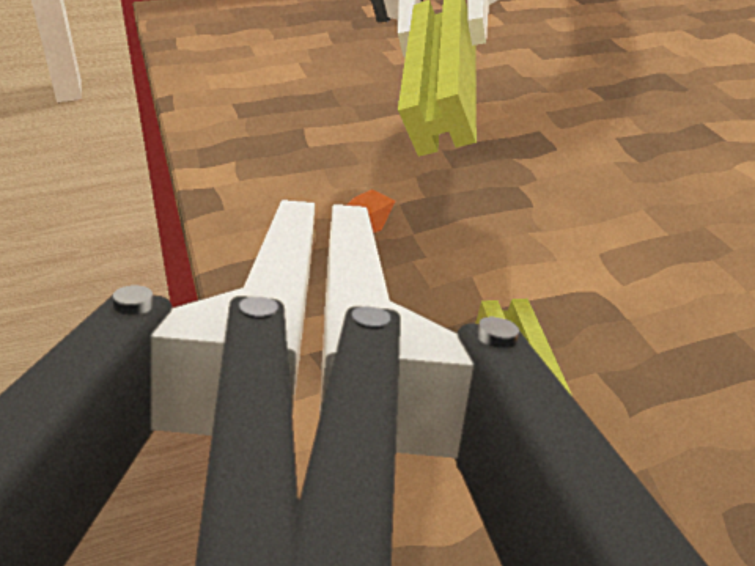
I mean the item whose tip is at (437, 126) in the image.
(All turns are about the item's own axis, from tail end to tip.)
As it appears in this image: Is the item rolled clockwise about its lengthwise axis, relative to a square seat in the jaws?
no
